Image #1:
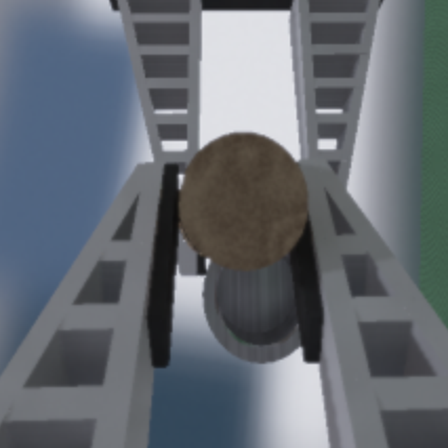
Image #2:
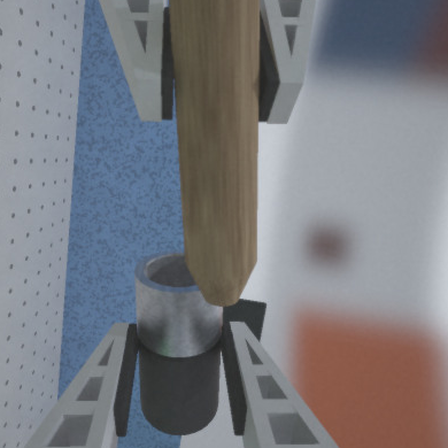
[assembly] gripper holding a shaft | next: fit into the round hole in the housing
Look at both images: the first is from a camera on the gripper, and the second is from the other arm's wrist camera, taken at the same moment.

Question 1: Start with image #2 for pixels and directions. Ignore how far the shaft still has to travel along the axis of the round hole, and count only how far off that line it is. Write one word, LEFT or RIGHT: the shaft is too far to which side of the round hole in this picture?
RIGHT
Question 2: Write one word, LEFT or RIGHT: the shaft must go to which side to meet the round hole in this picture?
LEFT
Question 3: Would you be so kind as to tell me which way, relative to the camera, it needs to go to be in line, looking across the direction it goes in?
Away from the camera
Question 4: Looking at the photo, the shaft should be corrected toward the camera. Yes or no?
No
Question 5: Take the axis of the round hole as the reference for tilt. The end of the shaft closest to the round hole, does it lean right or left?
It leans right.
